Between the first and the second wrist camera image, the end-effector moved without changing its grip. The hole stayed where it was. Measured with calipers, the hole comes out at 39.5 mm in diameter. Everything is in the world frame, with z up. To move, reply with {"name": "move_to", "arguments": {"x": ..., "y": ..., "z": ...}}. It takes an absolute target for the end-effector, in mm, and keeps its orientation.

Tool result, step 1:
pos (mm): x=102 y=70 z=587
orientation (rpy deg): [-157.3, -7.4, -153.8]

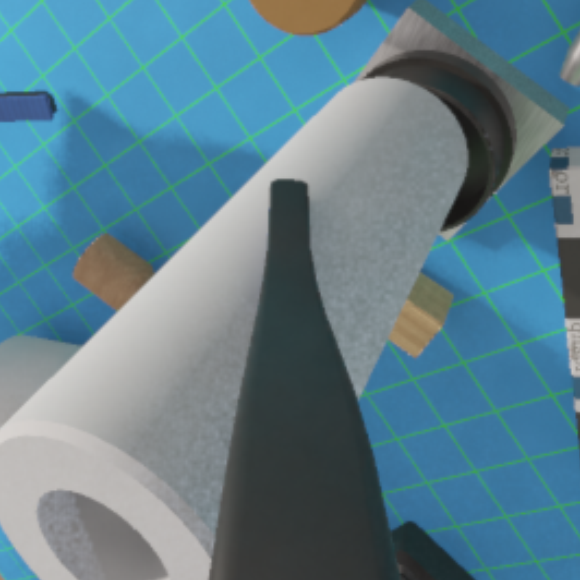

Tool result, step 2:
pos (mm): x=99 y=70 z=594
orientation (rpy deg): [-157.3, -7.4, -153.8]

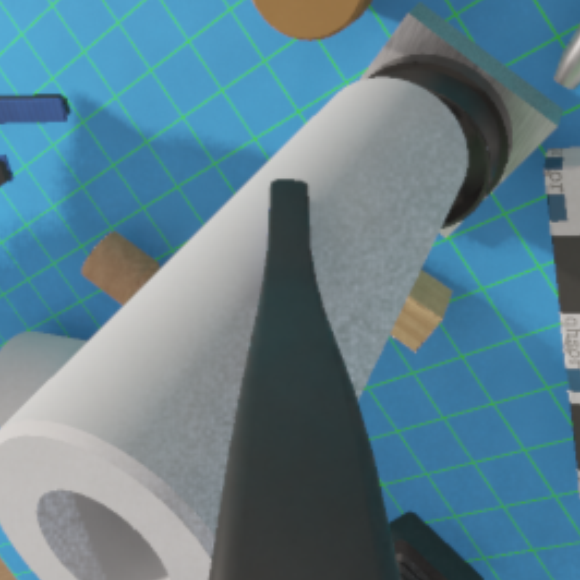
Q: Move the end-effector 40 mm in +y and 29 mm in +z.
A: {"name": "move_to", "arguments": {"x": 99, "y": 110, "z": 623}}
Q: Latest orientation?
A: [-157.3, -7.4, -153.8]
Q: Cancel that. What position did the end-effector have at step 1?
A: x=102 y=70 z=587
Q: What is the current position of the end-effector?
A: x=99 y=70 z=594
